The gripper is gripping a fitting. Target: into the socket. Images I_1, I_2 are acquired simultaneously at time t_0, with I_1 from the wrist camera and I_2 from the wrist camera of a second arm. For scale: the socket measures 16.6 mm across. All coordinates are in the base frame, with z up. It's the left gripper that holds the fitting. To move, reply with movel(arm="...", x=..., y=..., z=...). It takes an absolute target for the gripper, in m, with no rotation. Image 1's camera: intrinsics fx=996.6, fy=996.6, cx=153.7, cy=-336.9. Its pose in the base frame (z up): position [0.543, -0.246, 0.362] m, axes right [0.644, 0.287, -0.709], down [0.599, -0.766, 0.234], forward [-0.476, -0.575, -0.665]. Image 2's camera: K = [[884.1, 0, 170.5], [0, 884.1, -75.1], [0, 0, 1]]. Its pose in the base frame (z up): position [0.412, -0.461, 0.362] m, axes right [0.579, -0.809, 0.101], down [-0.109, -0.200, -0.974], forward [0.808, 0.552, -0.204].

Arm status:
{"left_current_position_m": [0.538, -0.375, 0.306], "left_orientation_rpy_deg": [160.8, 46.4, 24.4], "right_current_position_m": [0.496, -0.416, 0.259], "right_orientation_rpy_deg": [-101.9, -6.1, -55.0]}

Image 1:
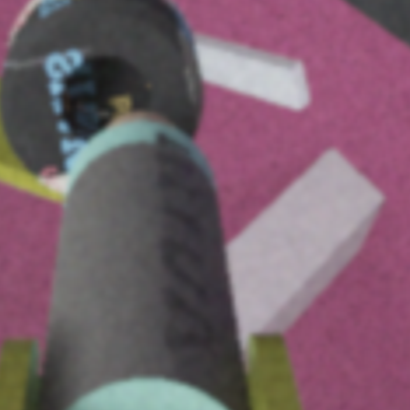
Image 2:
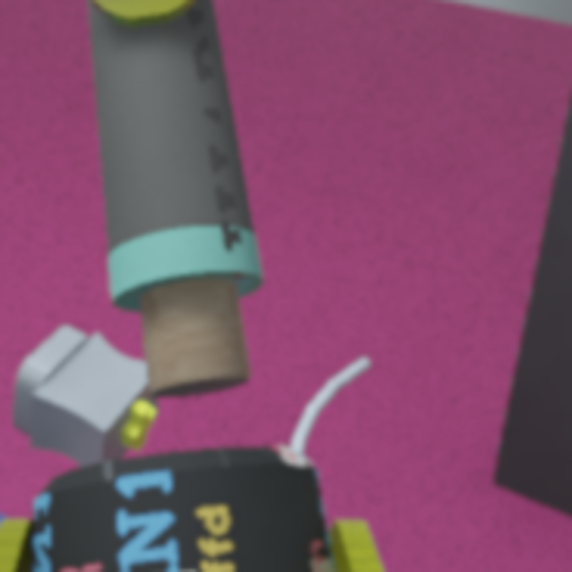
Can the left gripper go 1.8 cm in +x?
movel(arm="left", x=0.556, y=-0.375, z=0.306)

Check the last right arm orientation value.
[-101.9, -6.1, -55.0]
